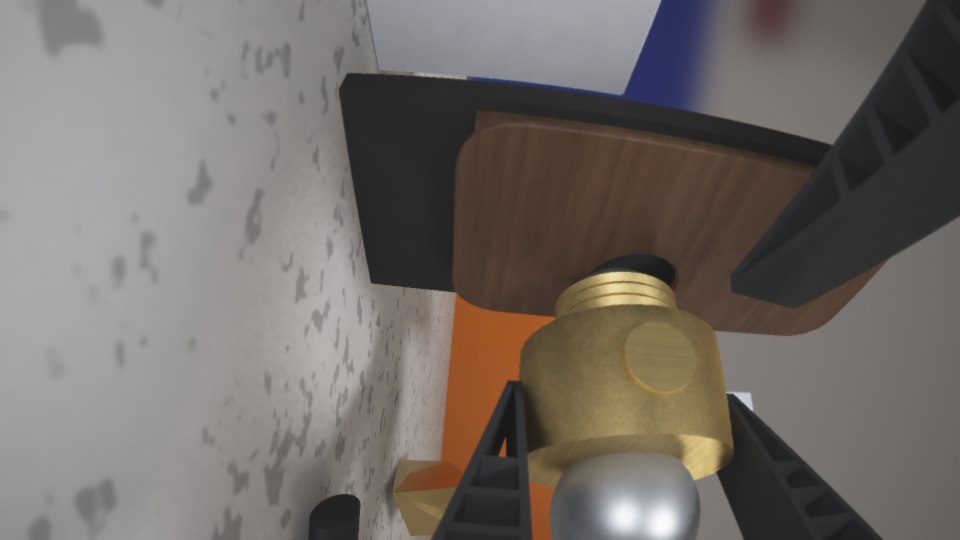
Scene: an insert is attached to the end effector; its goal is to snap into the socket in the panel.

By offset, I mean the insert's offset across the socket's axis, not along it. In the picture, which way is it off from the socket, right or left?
left

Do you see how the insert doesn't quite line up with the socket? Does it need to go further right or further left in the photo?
It needs to go further right.
